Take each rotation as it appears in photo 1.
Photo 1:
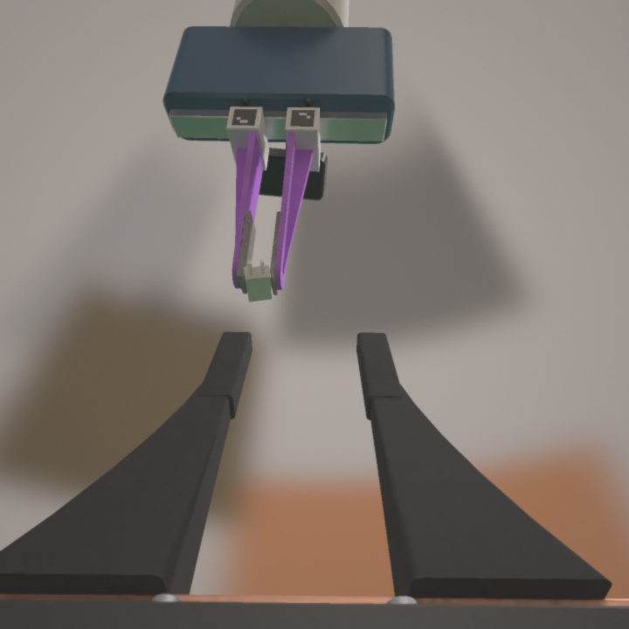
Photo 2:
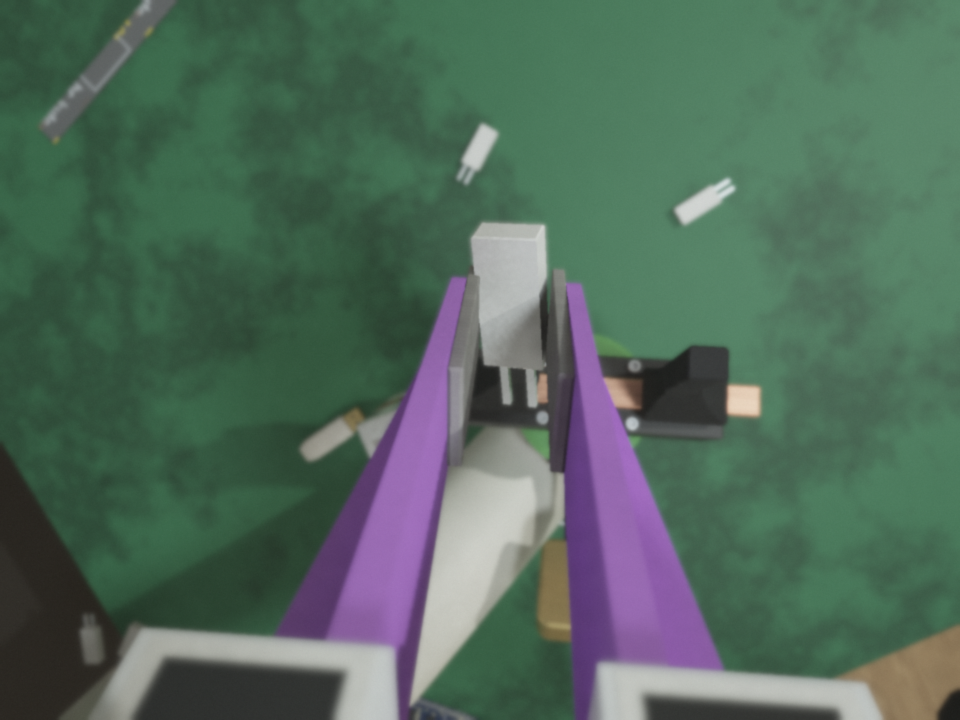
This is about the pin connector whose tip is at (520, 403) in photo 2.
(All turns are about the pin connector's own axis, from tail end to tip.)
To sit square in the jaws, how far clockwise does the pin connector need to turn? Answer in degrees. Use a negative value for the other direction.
13
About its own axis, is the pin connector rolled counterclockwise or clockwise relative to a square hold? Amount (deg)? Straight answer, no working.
counterclockwise, 13°
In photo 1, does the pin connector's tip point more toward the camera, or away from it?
toward
